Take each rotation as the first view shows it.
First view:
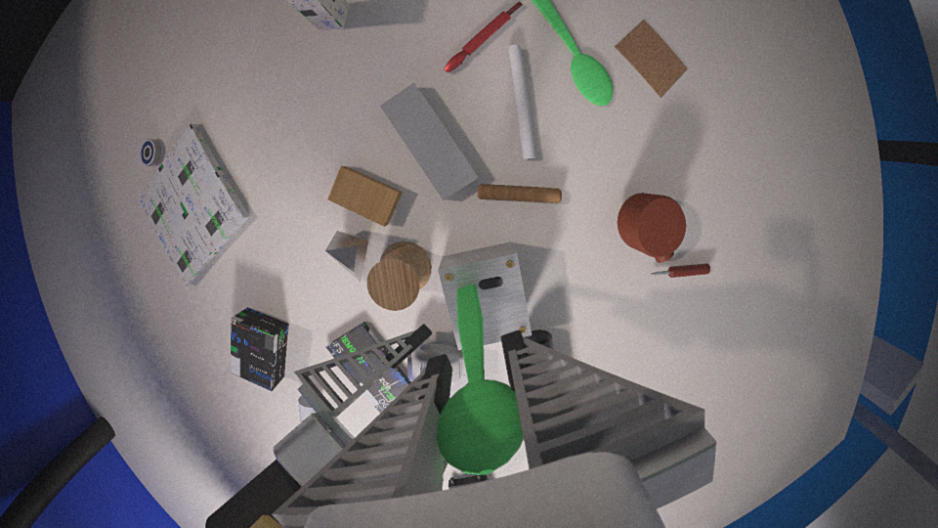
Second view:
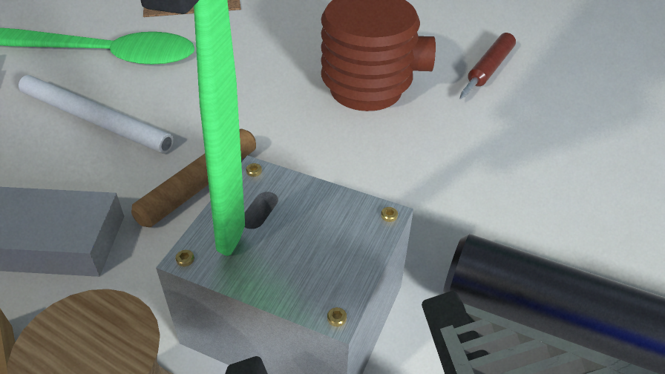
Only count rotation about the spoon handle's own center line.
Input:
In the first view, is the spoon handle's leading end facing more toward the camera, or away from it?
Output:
away
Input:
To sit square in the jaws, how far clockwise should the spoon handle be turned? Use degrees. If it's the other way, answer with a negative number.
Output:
-2
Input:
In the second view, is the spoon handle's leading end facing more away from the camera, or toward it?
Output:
away
